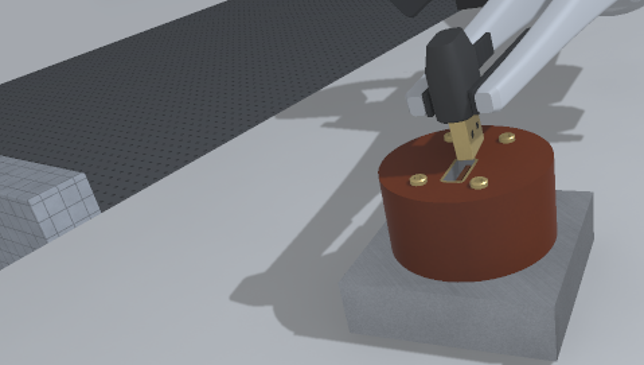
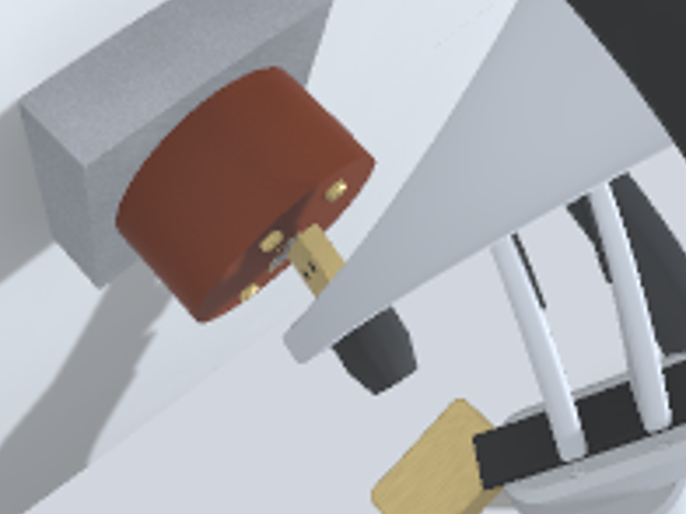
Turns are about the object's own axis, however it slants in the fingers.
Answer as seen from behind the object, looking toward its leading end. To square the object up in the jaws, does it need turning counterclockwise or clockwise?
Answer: Clockwise
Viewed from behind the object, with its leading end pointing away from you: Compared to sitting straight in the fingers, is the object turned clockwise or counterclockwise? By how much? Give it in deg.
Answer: Counterclockwise, 9 degrees
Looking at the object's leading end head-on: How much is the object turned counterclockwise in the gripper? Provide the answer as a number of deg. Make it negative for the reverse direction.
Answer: -9
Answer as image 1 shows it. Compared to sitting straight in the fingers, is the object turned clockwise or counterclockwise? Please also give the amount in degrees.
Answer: Counterclockwise, 9 degrees
